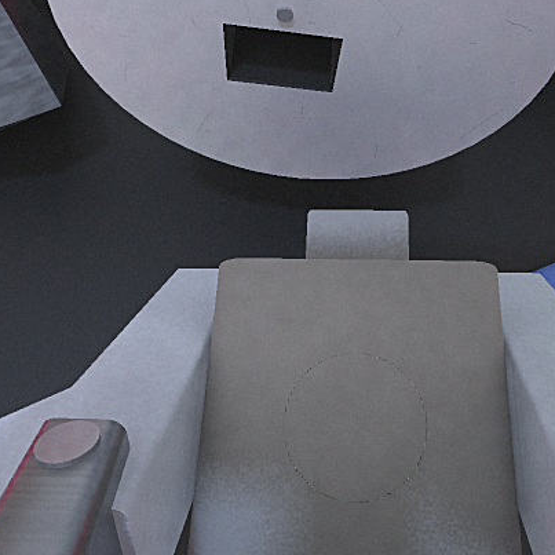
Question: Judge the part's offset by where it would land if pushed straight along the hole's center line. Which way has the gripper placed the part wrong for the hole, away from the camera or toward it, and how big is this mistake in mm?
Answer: Away from the camera, 14.5 mm.

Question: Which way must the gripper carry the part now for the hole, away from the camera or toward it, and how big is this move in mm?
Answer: Toward the camera, 14.5 mm.

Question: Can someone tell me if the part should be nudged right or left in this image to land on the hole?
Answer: It should be nudged left.

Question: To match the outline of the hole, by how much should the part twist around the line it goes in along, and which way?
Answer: Clockwise, 10°.

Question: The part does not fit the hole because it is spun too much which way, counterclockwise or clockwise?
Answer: counterclockwise
